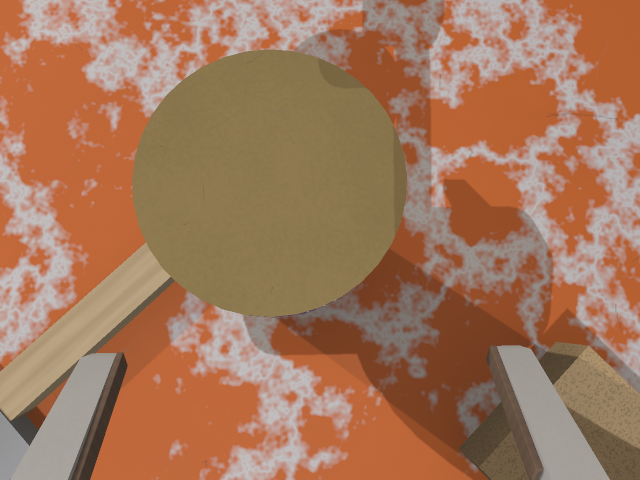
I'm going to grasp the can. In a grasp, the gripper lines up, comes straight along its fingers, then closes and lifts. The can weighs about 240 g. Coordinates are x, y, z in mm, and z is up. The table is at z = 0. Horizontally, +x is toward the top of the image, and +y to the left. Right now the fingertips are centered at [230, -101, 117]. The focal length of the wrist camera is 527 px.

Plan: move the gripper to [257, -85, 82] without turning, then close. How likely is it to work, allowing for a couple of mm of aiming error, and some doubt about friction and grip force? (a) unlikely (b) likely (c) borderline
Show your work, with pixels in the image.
Open fingertips: [117, 253] and [388, 249]
Their height above the table: 82 mm
Way in: clear.
The fingers overlap it by 28 mm from their tips.
Width at the pads: 50 mm
Once gripped, the pads press on it about 20° from head-on.
Weight: about 240 g
Center of mass: [285, 231]
The pads can hold that.
Answer: b

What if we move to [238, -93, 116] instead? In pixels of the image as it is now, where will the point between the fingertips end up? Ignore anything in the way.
[272, 318]

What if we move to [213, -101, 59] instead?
[309, 394]
